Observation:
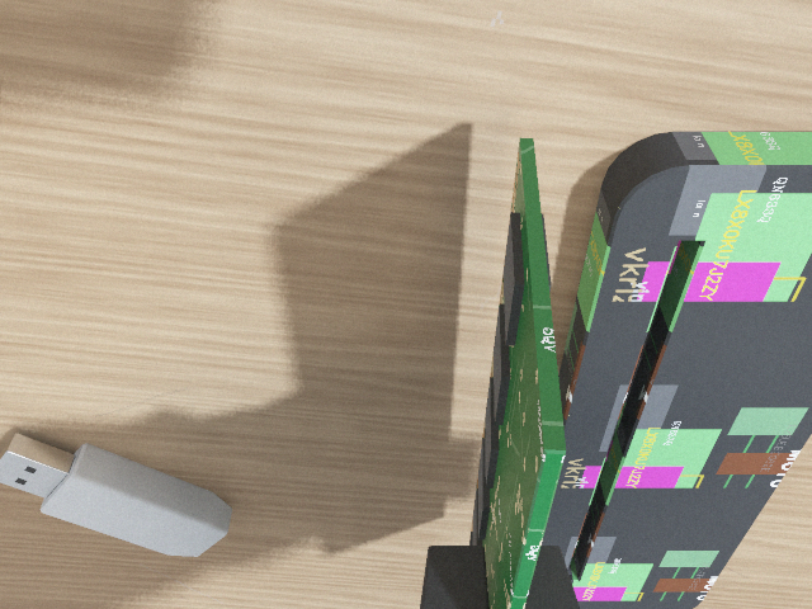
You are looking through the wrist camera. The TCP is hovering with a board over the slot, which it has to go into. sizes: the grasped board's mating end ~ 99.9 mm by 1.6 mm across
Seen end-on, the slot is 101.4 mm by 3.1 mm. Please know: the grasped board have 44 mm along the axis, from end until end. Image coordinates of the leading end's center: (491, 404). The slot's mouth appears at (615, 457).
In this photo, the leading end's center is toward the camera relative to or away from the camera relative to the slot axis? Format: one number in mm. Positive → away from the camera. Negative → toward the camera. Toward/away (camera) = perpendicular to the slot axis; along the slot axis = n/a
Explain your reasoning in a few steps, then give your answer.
Leading end at (491, 404), slot at (615, 457)
Gap along the axis ≈ 2.2 mm
Pushed straight in, it lands at (490, 394)
Its miss has a component of 80.4 px toward the camera
Scale that way ≈ 3.38 px/mm
Offset = 80.4 / 3.38 = 23.8 mm
Final answer: -23.8
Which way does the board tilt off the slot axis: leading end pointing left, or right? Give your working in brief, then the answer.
Leading end at (491, 404)
30 mm back along its center line: (494, 580)
If it were straight, that would be at (510, 580)
The difference has a component of 15.9 px left
At about 7.4 px/mm, that's 15.9 / 7.4 = 2.1 mm
Its tail end leans asin(2.1 / 30) = 4° that way, so its leading end points right
Final answer: Right
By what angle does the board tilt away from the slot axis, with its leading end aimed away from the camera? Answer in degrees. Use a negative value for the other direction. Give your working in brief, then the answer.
If it were straight, the board would be seen about 52° from end-on
It's seen about 51° from end-on
Its tail end leans 52 - 51 = 1° toward the camera, so its leading end points away from the camera
Final answer: 1
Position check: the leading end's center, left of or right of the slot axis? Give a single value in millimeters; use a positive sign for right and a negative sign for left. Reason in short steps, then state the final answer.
Leading end at (491, 404), slot at (615, 457)
Gap along the axis ≈ 2.2 mm
Pushed straight in, it lands at (490, 394)
Its miss has a component of 111.5 px left
Scale that way ≈ 5.76 px/mm
Offset = 111.5 / 5.76 = 19.4 mm
Final answer: -19.4
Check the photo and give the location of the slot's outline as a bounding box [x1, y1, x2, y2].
[565, 249, 699, 579]
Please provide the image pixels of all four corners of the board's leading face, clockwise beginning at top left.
(517, 156), (530, 157), (476, 545), (469, 544)
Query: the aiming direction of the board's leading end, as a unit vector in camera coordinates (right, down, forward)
[0.07, -0.69, 0.72]
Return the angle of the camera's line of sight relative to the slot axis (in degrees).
57°
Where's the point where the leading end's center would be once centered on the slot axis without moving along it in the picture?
(618, 467)
